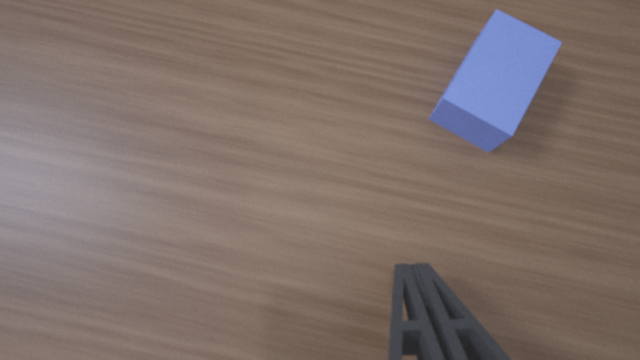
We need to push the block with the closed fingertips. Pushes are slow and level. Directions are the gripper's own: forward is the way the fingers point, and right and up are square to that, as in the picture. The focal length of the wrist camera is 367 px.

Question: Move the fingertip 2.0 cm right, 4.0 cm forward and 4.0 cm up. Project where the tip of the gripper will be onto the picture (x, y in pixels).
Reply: [455, 96]

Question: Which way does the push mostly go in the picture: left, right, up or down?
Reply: up

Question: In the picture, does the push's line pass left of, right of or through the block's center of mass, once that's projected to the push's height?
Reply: Left of it

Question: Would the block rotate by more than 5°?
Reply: Yes

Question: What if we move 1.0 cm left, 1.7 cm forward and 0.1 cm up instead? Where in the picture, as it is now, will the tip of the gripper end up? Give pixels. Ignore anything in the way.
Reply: [369, 231]

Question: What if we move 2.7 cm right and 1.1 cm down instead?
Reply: [493, 290]
